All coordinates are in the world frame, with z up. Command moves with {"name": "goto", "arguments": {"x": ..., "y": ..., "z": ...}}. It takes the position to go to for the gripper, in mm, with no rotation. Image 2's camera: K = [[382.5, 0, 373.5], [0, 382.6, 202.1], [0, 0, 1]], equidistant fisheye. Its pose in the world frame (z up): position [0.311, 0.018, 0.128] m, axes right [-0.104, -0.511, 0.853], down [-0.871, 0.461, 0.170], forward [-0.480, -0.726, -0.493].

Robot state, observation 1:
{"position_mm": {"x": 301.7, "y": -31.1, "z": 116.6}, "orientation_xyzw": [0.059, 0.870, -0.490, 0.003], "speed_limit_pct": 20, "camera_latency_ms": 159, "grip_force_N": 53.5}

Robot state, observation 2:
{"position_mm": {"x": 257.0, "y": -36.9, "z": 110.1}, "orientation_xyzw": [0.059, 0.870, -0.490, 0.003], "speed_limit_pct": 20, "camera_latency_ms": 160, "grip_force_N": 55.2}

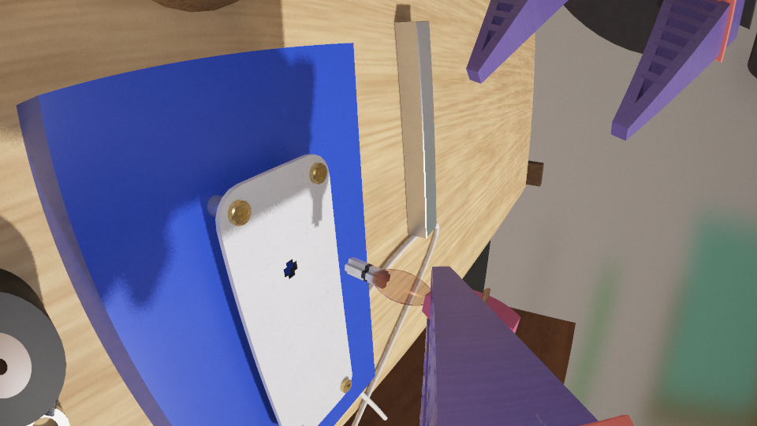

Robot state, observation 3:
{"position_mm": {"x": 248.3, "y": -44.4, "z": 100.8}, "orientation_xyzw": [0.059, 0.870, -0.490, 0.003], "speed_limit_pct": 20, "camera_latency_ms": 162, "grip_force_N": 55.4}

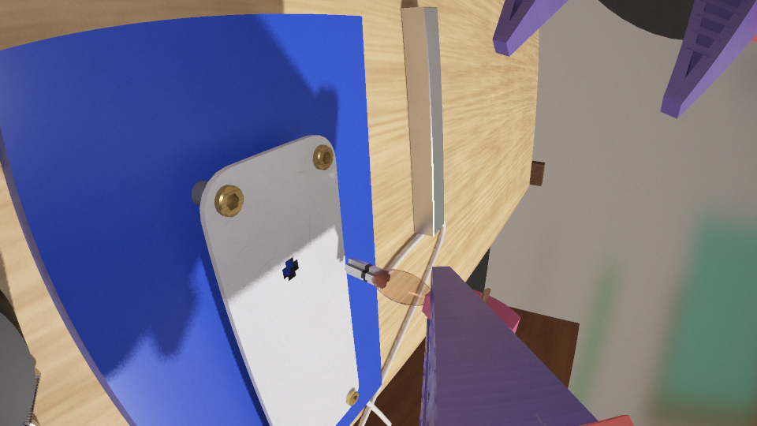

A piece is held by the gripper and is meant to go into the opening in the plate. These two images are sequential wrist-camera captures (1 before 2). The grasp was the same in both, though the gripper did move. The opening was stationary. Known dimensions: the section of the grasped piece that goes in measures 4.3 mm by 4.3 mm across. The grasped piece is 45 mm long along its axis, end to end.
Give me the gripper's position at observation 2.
{"x": 257.0, "y": -36.9, "z": 110.1}
